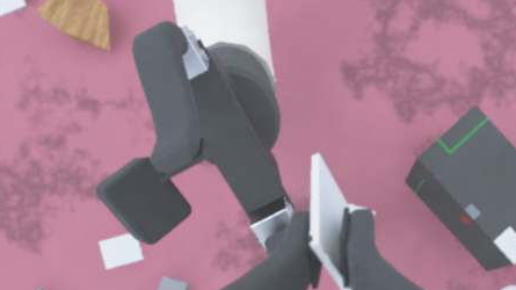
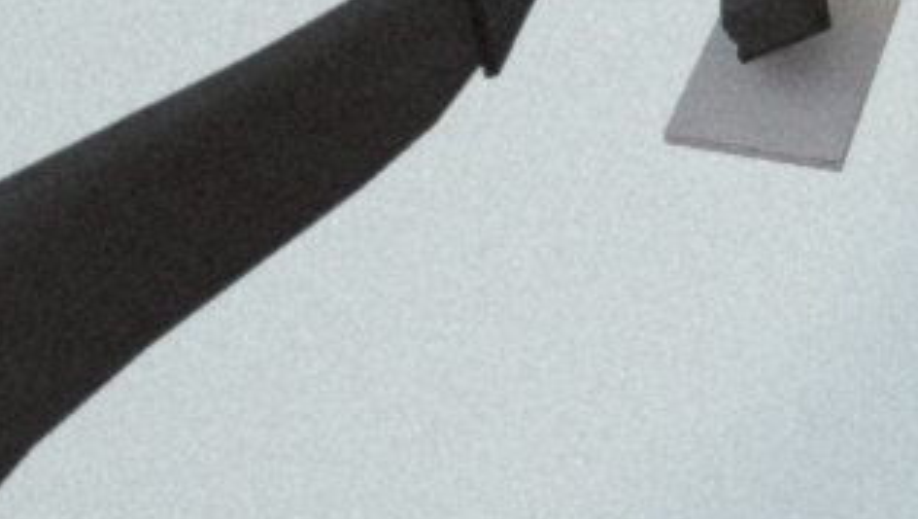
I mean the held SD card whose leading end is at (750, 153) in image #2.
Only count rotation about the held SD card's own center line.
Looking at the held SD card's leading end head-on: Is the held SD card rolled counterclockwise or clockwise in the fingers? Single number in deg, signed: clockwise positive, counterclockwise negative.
17
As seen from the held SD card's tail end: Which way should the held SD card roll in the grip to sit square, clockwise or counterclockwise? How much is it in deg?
Clockwise, 17°
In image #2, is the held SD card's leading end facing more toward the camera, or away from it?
Toward
